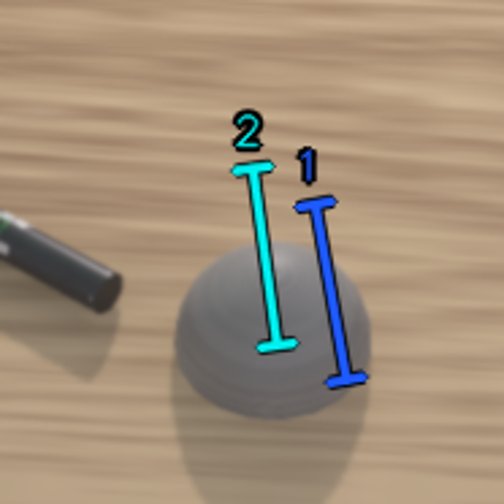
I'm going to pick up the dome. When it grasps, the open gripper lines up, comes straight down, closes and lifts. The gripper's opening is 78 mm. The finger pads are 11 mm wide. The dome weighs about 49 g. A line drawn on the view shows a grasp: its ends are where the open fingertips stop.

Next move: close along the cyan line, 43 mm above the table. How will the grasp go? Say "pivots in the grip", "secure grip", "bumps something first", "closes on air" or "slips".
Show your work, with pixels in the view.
Open fingertips: [253, 168] and [277, 345]
Way in: clear.
Between the pads: nothing. They close 8 mm short of it.
Answer: closes on air
